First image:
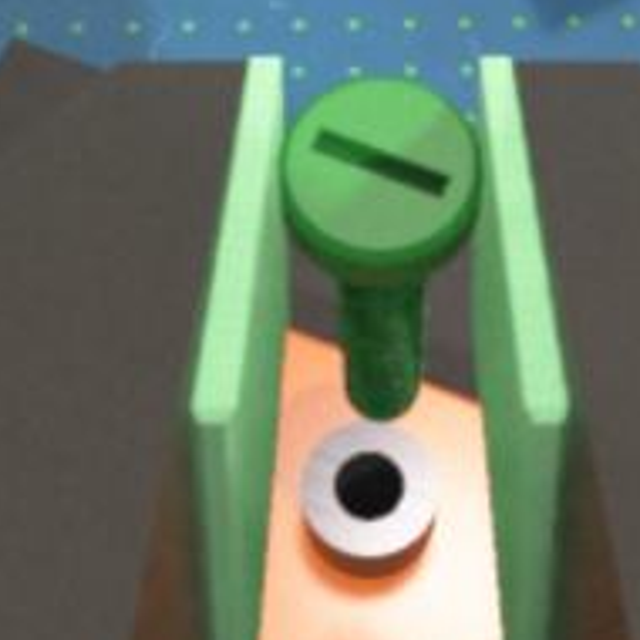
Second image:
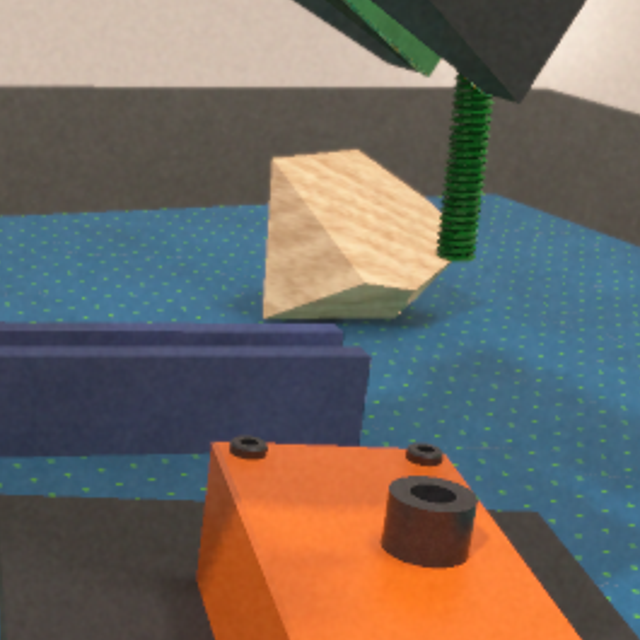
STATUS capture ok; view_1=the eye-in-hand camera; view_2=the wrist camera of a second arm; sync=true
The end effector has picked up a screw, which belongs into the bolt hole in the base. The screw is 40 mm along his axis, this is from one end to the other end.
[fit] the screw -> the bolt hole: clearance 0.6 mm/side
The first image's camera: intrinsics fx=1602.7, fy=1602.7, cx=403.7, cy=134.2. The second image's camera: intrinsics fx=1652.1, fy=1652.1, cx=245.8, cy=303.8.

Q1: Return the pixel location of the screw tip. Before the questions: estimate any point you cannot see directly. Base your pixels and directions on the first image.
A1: [382, 387]
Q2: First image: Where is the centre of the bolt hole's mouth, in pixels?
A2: [369, 485]
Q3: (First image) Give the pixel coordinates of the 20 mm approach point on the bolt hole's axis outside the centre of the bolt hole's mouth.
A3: [367, 417]
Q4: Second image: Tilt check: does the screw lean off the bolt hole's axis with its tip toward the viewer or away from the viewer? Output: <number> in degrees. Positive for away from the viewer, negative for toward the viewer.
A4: +2
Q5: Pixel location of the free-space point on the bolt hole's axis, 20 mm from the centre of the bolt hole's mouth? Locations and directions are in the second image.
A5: [452, 371]
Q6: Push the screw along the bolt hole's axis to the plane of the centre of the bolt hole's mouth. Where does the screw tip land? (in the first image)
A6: [382, 526]
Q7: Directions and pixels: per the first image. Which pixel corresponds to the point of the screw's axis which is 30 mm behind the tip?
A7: [380, 233]
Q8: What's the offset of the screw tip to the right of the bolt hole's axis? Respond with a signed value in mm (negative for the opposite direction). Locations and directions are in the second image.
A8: -2.1
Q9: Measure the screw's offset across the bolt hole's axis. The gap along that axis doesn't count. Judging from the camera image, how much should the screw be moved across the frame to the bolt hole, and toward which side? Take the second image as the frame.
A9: 2.1 mm toward the right
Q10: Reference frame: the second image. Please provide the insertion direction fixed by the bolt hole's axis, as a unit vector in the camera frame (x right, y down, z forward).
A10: [-0.11, 0.95, 0.29]
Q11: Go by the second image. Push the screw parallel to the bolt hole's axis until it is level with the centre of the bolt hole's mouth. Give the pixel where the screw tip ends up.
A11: [417, 500]
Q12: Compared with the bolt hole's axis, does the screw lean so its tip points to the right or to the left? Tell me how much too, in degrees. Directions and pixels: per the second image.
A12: Right, 2 deg
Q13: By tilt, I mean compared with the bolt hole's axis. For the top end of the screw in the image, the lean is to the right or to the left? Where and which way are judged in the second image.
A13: left
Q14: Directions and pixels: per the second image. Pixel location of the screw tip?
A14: [455, 256]
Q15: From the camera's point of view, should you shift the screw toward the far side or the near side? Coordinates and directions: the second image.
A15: The far side
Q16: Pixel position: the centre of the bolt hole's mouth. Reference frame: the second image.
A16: [433, 493]
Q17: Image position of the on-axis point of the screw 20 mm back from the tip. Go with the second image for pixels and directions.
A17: [470, 121]
